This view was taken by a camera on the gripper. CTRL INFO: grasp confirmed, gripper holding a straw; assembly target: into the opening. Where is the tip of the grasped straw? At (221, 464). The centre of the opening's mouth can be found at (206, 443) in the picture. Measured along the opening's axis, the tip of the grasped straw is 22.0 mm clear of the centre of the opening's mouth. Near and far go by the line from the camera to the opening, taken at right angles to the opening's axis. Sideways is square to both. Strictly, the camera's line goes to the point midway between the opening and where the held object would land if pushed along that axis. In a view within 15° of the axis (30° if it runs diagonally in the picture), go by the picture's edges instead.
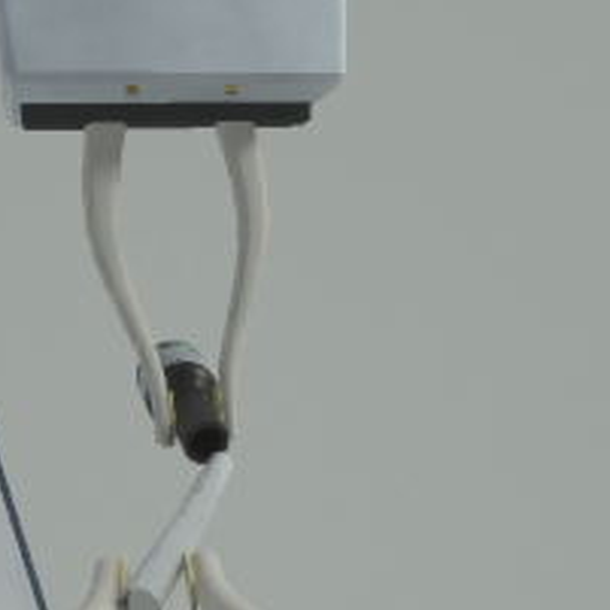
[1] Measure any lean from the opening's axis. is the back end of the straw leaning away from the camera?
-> no
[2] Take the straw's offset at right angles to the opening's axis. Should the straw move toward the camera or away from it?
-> away
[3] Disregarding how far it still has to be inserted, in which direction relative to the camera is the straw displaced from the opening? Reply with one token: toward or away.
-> toward
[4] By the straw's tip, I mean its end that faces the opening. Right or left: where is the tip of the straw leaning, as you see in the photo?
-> right
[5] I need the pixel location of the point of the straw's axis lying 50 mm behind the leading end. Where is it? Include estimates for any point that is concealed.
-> (200, 500)
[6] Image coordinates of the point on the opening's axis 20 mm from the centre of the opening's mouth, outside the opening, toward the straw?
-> (219, 468)
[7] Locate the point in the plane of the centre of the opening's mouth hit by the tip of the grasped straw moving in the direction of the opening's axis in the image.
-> (206, 436)
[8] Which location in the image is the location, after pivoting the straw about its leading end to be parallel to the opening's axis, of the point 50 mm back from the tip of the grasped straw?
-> (262, 543)
